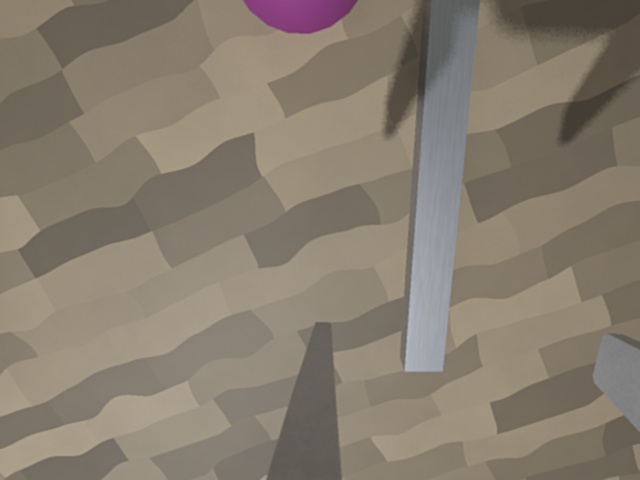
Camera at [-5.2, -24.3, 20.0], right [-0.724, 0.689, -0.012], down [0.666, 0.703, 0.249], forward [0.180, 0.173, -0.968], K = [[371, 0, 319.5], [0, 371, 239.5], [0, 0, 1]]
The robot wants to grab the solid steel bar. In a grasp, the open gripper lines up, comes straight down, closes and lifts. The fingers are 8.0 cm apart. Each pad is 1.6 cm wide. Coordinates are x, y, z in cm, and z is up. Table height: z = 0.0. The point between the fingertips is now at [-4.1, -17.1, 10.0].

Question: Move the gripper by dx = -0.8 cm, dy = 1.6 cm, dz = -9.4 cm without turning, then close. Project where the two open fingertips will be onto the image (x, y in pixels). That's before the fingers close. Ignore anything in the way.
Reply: [358, 264] and [504, 270]

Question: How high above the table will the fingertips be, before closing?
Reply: 0.6 cm

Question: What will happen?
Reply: It's held firmly, and lifts cleanly.

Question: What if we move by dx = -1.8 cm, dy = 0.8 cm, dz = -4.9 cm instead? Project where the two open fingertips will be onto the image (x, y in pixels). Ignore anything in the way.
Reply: [373, 270] and [562, 278]
